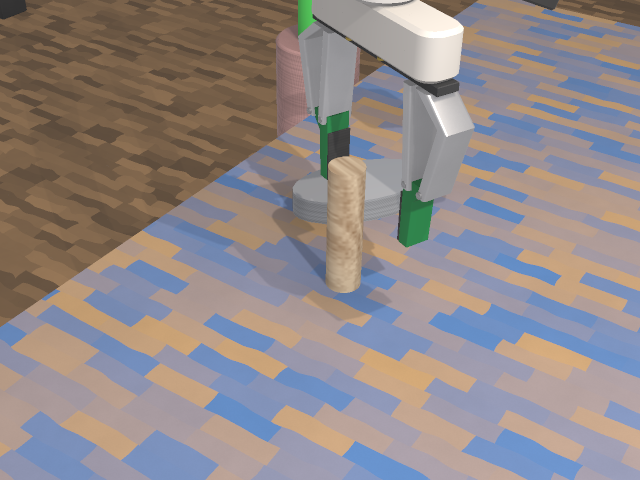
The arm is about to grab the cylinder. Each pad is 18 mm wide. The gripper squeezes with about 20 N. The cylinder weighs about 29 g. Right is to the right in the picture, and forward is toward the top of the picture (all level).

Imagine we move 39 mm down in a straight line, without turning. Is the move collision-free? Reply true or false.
true
